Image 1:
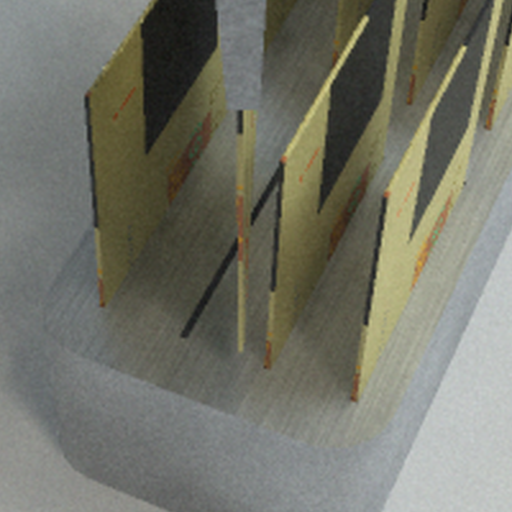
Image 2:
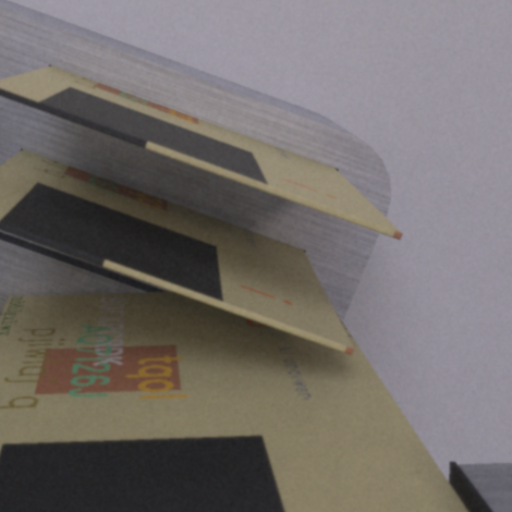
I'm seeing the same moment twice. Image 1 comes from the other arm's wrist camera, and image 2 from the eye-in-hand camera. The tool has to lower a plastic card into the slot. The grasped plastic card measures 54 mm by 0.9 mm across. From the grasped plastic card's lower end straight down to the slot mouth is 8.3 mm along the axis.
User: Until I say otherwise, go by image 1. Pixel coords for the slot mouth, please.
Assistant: (246, 228)

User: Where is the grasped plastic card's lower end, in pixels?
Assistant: (248, 223)

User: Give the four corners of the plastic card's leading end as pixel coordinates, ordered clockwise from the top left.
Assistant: (252, 112), (257, 112), (243, 345), (238, 345)

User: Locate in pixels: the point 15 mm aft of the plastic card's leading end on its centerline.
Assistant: (248, 169)

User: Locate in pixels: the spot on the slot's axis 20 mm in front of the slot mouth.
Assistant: (249, 153)

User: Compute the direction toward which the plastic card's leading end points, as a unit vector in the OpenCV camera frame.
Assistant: [0.06, 0.52, 0.85]

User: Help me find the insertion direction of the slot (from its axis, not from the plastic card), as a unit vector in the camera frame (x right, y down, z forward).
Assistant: [0.03, 0.57, 0.82]

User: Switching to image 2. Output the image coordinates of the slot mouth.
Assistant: (133, 283)

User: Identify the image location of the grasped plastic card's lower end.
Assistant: (164, 293)

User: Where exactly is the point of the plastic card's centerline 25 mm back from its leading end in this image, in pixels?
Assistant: (170, 345)

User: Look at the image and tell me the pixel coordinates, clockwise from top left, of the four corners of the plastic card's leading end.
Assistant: (16, 295), (311, 286), (311, 291), (17, 300)

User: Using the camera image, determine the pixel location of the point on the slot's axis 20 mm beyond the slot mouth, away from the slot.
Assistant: (126, 316)

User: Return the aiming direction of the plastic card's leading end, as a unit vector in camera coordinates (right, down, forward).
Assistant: [-0.02, -0.20, 0.98]

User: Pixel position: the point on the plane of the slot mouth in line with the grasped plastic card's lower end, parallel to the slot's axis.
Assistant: (165, 280)

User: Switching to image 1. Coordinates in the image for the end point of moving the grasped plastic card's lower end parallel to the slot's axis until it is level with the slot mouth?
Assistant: (246, 253)

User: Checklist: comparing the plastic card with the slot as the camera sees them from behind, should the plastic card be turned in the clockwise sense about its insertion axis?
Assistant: Yes

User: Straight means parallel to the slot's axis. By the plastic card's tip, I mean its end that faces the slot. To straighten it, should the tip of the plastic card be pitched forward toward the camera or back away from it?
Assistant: The tip should be pitched forward toward the camera.

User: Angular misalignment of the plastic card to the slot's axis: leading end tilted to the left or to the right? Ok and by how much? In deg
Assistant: 1.5° right

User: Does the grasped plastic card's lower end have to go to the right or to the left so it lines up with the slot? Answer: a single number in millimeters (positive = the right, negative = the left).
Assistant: -0.3

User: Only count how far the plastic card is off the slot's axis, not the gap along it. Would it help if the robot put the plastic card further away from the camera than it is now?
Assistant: Yes

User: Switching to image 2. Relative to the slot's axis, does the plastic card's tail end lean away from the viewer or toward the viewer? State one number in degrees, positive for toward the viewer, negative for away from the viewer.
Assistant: -0.8

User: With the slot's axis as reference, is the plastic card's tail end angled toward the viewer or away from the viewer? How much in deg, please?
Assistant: 0.8° away
